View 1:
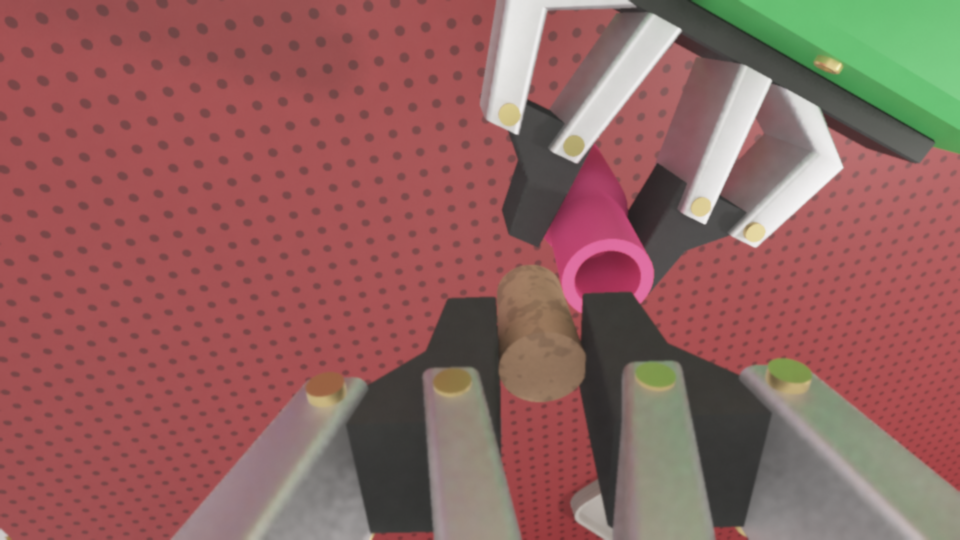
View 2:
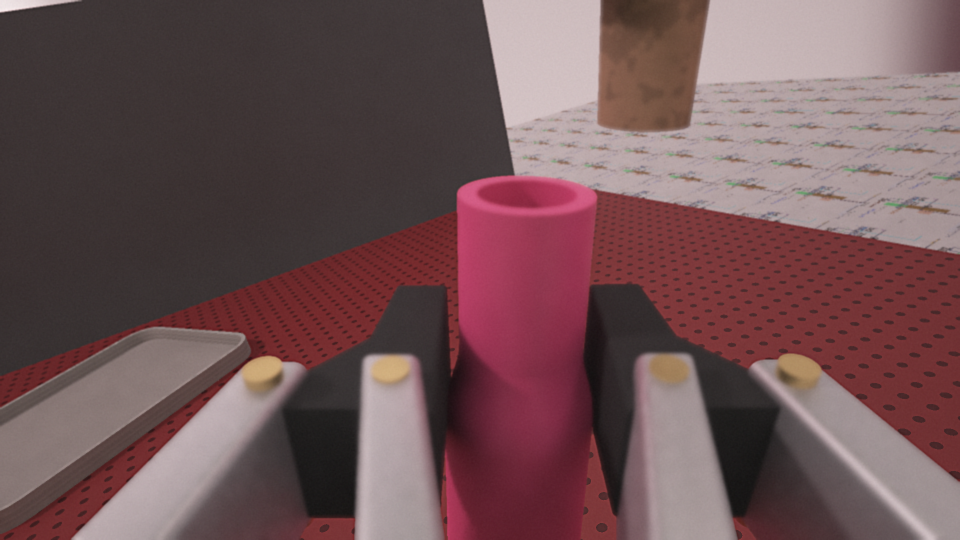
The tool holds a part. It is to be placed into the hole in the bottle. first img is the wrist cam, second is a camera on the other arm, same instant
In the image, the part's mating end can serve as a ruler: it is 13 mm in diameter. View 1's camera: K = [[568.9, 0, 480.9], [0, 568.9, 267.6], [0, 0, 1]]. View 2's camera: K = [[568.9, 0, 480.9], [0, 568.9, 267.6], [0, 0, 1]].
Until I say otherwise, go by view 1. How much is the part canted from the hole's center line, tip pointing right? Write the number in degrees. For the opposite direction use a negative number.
-1
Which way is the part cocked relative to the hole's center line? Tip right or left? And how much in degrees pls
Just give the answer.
1° left
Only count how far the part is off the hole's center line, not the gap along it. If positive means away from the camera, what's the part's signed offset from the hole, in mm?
-7 mm
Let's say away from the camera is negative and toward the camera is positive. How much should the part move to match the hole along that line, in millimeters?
-7 mm
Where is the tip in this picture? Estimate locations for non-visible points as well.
(529, 292)
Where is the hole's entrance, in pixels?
(607, 280)
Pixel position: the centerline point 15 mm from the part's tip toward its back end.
(537, 340)
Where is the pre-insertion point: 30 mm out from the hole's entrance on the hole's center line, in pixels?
(644, 374)
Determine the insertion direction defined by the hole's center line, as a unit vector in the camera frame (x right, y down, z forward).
[0.00, -0.48, 0.88]
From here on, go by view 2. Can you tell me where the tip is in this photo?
(642, 123)
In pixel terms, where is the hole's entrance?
(526, 193)
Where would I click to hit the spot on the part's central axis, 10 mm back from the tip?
(649, 45)
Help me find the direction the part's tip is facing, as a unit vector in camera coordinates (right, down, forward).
[0.02, 0.91, 0.41]
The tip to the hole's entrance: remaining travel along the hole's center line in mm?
8 mm
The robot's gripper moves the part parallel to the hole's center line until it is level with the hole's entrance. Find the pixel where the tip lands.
(635, 183)
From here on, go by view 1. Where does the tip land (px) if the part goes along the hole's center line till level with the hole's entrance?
(526, 271)
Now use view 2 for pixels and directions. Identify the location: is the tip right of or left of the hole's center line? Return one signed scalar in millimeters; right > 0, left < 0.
15
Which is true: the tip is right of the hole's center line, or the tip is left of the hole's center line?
right
